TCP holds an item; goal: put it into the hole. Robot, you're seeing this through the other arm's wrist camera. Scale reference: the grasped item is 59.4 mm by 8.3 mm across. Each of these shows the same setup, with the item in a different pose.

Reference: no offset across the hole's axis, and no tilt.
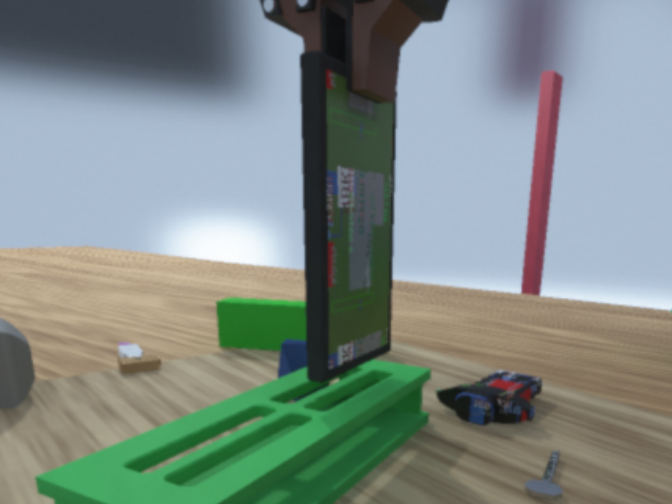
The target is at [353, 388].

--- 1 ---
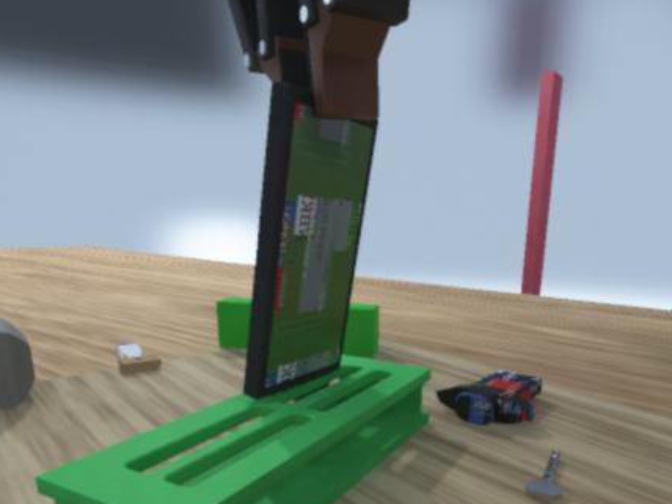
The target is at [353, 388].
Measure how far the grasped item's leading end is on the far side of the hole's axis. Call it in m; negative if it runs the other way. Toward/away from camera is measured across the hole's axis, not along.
0.007
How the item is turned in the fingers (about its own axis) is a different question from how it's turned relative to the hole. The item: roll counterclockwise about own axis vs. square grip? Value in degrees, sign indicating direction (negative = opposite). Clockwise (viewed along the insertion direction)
24
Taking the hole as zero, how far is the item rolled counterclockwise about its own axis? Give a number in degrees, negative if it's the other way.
-2
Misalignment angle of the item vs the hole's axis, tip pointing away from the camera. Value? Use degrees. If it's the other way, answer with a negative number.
4
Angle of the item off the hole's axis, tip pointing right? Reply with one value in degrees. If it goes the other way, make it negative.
-8
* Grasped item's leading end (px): [295, 381]
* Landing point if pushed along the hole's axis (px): [296, 384]

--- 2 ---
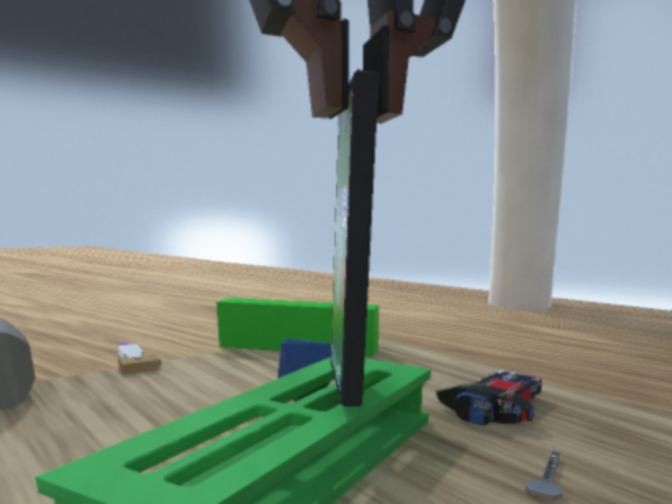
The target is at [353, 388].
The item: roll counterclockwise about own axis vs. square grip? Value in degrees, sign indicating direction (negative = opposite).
-10
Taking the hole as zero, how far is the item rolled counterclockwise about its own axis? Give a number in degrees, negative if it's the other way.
37
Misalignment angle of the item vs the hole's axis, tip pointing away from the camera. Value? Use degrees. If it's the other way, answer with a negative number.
0
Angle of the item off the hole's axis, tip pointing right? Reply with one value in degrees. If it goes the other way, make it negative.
-2
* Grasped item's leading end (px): [344, 383]
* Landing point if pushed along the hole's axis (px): [344, 392]

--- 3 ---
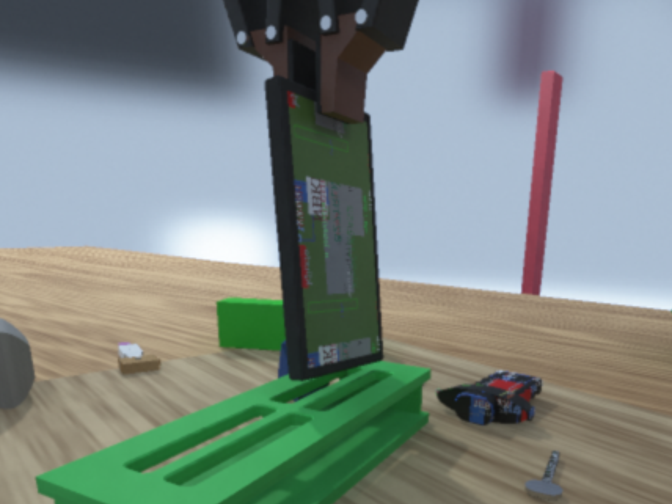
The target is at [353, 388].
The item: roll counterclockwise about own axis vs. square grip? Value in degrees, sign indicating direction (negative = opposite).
-7
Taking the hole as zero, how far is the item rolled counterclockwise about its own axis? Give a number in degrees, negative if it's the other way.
-6
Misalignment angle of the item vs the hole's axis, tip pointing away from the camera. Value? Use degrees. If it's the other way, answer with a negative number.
-8
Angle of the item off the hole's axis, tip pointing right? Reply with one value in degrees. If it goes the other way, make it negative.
4
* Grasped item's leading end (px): [340, 369]
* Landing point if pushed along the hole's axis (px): [340, 384]

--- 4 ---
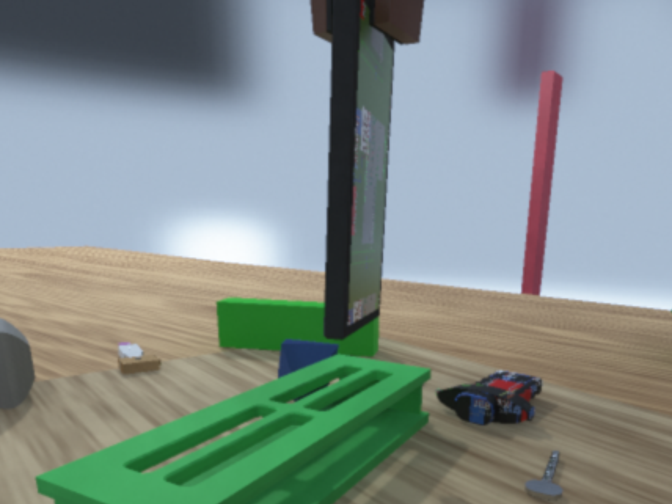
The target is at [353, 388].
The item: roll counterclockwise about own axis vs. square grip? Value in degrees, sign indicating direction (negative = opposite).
17
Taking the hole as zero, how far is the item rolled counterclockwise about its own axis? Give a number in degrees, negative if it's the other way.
15
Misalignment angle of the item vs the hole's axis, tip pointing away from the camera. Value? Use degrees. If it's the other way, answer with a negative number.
-1
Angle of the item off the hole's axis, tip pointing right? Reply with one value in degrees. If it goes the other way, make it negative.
-2
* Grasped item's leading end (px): [354, 326]
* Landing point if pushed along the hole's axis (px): [354, 393]

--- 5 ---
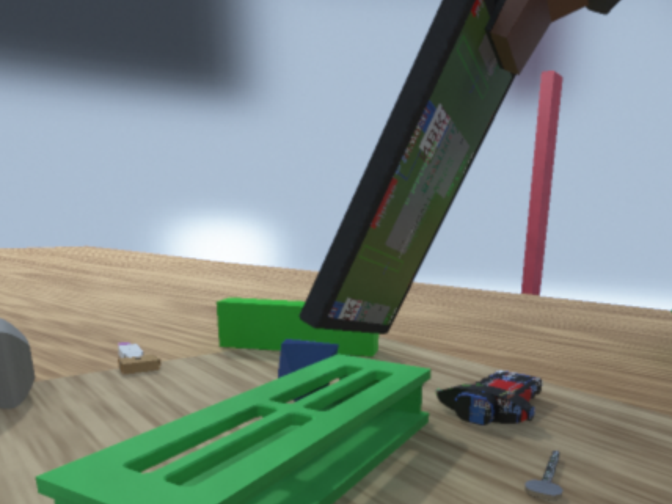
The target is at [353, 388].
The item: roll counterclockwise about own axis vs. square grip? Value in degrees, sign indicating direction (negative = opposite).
0
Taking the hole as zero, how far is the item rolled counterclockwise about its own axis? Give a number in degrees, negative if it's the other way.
0
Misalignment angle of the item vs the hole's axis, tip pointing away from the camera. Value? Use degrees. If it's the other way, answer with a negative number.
-1
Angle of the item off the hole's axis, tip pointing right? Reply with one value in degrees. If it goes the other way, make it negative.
-25
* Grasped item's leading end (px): [347, 328]
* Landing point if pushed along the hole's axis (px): [347, 409]

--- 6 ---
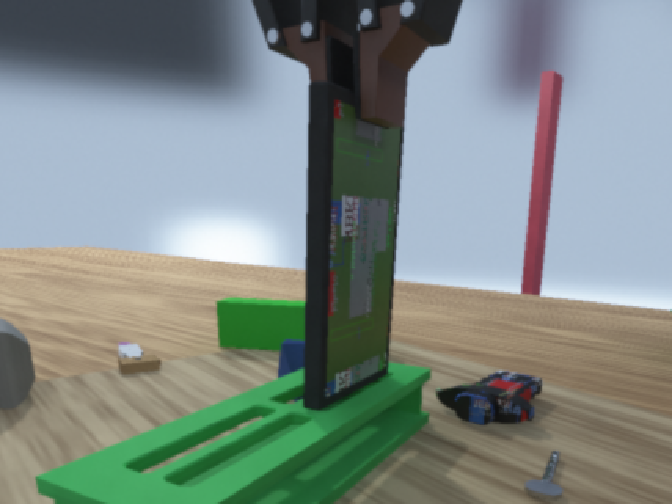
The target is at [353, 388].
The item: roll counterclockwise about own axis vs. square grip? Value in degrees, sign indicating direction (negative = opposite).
0
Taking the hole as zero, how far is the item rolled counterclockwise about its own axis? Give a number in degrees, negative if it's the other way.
0
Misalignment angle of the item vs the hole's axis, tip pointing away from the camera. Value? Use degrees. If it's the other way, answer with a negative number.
1
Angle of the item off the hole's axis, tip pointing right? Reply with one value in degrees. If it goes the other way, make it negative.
-2
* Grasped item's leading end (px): [349, 389]
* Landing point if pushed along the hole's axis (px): [349, 391]

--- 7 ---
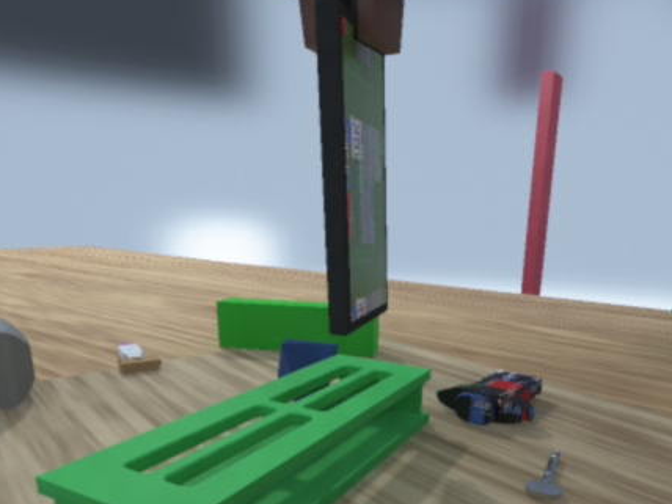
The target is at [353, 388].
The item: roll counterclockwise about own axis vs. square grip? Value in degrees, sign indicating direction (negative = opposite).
12
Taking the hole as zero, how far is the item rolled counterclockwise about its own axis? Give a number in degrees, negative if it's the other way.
12
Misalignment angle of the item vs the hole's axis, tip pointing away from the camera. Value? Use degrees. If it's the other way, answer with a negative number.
0
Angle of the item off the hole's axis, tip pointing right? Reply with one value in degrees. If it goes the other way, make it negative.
2
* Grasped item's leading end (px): [361, 322]
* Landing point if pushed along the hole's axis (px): [361, 383]
